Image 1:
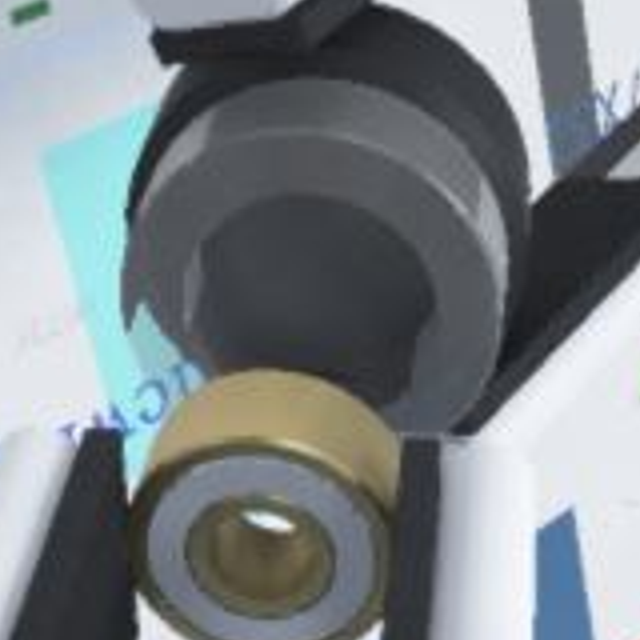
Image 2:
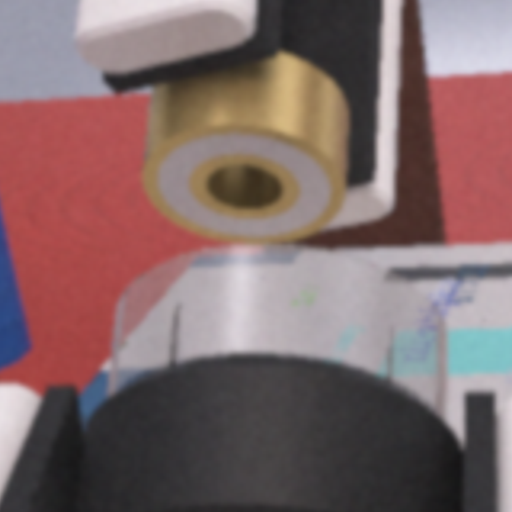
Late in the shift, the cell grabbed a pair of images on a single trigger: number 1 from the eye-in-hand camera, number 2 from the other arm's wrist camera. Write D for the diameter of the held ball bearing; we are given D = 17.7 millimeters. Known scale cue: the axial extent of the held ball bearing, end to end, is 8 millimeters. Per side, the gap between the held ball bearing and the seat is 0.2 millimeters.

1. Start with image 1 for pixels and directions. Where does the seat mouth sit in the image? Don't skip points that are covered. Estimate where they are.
(310, 313)
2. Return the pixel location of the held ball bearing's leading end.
(278, 487)
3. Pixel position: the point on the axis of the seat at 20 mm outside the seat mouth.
(277, 458)
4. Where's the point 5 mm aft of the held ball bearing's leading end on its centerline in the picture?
(268, 529)
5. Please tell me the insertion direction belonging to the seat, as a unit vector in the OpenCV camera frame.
[0.04, -0.59, 0.80]
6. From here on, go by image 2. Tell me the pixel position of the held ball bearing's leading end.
(244, 187)
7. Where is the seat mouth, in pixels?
(283, 330)
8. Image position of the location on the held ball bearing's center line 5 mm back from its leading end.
(248, 140)
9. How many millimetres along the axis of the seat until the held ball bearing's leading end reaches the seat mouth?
15.3 mm
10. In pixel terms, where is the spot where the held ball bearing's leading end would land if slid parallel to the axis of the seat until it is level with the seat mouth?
(233, 343)
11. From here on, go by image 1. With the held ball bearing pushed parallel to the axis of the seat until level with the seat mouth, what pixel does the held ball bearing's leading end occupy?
(303, 376)
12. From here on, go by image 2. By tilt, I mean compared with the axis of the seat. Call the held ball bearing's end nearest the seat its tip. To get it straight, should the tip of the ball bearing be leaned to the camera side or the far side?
Lean it 2° to the far side.
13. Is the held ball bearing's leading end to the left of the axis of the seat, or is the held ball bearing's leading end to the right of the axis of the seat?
left
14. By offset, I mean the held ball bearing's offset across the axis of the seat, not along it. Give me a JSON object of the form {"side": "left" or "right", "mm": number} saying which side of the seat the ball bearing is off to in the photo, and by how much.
{"side": "left", "mm": 4.1}
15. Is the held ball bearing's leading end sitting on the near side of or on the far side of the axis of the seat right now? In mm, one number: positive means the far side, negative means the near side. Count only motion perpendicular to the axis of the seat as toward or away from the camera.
3.0
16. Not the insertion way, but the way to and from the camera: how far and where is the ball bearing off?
3.0 mm too far from the camera
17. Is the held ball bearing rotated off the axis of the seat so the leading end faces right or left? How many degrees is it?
0 deg
